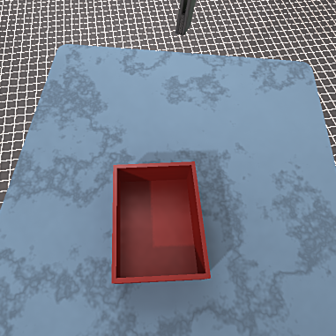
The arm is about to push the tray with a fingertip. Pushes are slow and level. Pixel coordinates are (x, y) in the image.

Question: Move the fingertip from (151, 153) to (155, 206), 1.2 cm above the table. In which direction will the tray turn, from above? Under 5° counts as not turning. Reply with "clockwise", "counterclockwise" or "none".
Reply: none
